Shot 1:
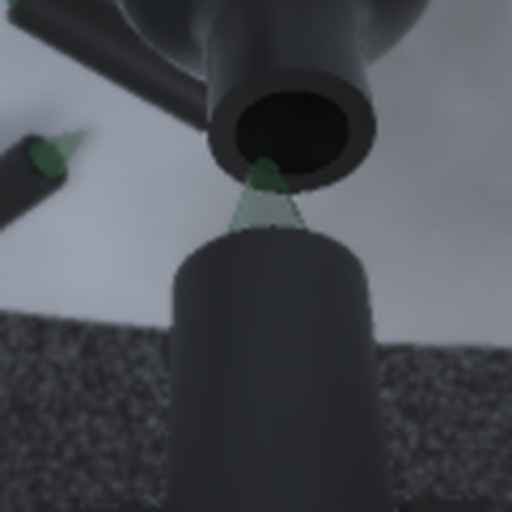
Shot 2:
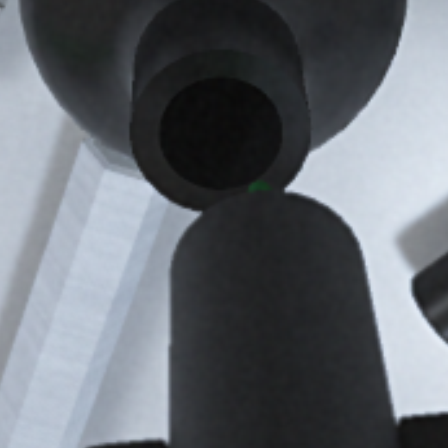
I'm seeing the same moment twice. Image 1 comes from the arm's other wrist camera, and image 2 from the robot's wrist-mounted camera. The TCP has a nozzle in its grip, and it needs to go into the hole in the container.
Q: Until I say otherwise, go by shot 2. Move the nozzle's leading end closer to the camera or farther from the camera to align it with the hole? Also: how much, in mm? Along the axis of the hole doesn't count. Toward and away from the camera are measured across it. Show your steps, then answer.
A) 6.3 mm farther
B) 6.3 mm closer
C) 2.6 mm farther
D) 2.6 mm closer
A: Shot 2: tip at (259,190), hole at (220,134)
Shot 1: tip at (263,166), hole at (292,134)
Let g be the gap along the axis, d the offset away from shot 2's camera, and s the offset to the right in shot 2
s ≈ 3.4 mm
In shot 2 it looks 5.6 mm out along the axis: 0.44 g + 0.9 d - 0.02 s = 5.6
In shot 1 it looks 2.9 mm out along the axis: 0.67 g - 0.73 d - 0.1 s = 2.9
Solving: g = 7.6 mm, d = 2.6 mm
Answer: D
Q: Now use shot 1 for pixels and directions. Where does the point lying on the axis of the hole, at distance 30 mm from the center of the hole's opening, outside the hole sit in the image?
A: (310,366)
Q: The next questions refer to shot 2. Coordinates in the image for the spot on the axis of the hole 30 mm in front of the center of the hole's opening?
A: (228,292)
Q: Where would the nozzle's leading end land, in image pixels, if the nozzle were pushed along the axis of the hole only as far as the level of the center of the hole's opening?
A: (256,155)
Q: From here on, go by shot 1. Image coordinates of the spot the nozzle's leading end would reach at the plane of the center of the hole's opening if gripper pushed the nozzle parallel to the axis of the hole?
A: (261,116)
